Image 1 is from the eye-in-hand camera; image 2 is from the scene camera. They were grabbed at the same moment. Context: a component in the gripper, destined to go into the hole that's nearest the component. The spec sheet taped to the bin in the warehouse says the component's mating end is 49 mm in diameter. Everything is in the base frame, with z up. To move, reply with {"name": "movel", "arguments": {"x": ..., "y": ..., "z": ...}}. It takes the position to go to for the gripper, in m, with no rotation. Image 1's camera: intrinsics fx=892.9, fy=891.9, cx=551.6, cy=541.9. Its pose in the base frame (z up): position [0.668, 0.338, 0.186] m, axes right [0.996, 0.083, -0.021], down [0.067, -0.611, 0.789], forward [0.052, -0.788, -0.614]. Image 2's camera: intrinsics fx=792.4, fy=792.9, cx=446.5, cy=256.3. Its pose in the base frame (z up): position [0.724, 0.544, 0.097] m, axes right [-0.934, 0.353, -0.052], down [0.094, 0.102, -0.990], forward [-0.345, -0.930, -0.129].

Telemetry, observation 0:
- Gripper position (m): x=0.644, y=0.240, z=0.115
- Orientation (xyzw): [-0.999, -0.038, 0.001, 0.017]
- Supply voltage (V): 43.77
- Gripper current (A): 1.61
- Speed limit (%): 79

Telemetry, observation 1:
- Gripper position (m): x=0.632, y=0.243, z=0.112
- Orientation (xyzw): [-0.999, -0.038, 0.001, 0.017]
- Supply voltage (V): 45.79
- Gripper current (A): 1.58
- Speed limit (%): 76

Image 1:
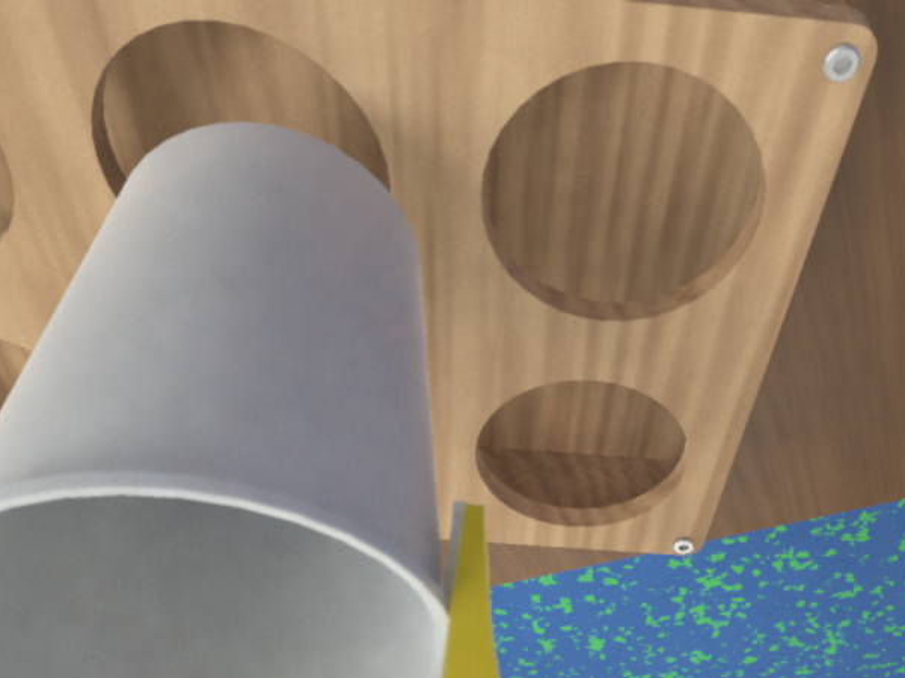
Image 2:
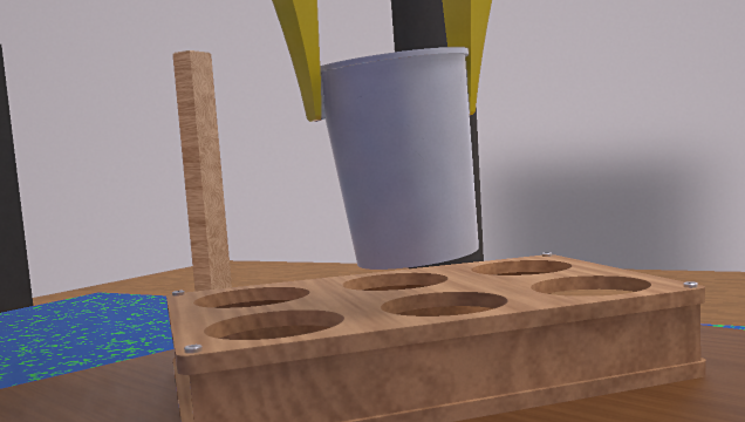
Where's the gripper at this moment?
x=0.632, y=0.243, z=0.112
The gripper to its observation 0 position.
{"name": "movel", "arguments": {"x": 0.644, "y": 0.240, "z": 0.115}}
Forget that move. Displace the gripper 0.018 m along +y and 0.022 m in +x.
{"name": "movel", "arguments": {"x": 0.654, "y": 0.261, "z": 0.112}}
